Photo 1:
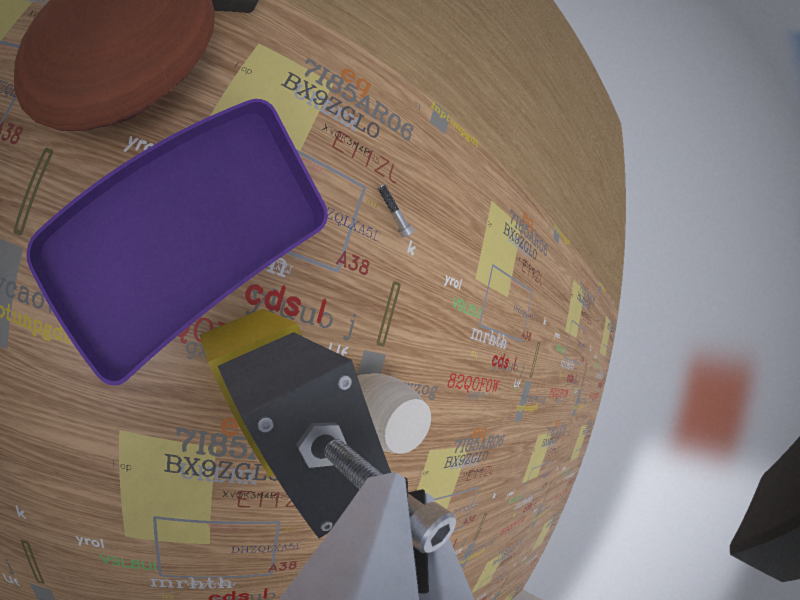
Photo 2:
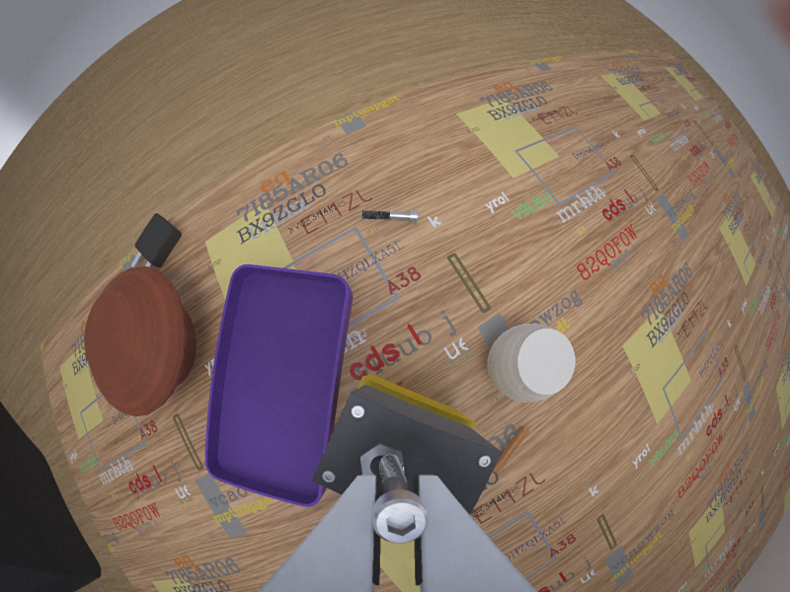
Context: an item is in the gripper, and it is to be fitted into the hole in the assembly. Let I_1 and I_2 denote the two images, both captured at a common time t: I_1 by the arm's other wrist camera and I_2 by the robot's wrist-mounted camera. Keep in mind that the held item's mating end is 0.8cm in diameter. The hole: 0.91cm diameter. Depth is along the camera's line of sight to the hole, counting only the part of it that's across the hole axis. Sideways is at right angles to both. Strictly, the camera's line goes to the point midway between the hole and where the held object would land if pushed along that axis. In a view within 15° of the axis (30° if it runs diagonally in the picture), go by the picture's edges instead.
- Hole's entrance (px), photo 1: (323, 446)
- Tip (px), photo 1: (334, 449)
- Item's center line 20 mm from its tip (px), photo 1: (370, 481)
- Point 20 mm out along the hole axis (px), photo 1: (356, 477)
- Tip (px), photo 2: (390, 463)
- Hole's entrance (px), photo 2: (382, 466)
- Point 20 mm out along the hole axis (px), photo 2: (379, 485)
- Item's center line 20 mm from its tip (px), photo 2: (393, 483)
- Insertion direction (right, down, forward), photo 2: [0.00, 0.22, 0.98]
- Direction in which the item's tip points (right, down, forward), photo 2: [-0.07, 0.22, 0.97]
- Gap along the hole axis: 1.4 mm
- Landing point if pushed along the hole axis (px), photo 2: (390, 462)
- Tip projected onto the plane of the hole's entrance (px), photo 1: (332, 447)
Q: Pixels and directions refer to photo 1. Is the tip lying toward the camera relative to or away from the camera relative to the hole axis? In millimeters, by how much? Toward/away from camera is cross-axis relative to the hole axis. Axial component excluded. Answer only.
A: 2.7 mm away
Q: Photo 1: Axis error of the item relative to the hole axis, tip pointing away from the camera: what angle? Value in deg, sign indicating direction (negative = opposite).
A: -4
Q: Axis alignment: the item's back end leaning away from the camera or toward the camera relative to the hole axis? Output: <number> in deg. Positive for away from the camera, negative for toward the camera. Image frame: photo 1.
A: 4
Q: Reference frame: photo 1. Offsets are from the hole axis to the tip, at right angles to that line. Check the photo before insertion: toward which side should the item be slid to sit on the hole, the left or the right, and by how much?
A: The left, 1.9 mm
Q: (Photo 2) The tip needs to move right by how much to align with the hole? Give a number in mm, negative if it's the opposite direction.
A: -2.7
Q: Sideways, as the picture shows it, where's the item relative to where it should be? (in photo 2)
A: Too far right
